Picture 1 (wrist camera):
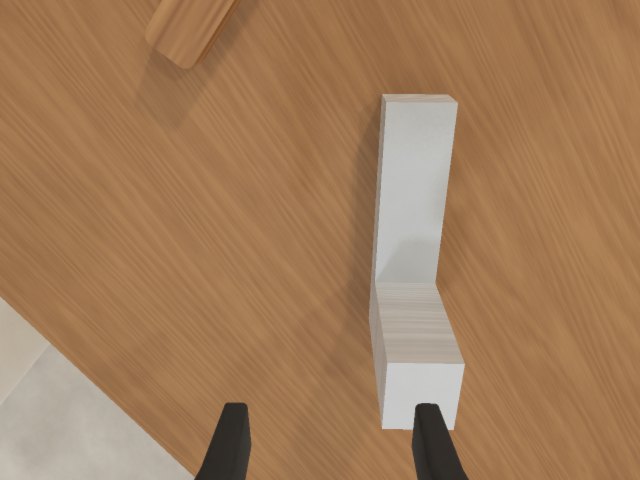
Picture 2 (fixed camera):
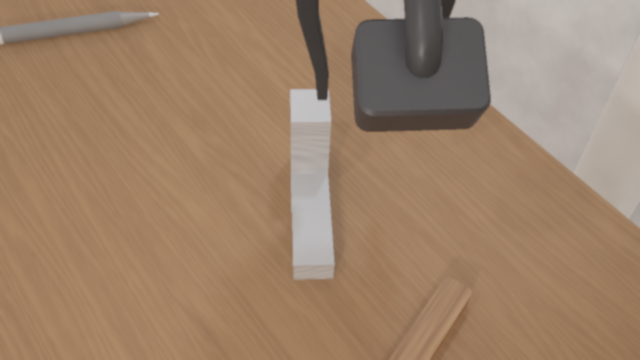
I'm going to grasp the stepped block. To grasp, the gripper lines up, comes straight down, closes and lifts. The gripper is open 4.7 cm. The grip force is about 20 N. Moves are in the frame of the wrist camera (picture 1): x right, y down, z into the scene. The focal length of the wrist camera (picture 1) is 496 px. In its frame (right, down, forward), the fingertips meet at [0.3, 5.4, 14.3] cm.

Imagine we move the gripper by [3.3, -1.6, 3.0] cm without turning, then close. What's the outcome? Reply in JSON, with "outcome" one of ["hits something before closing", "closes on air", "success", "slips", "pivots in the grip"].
{"outcome": "success"}
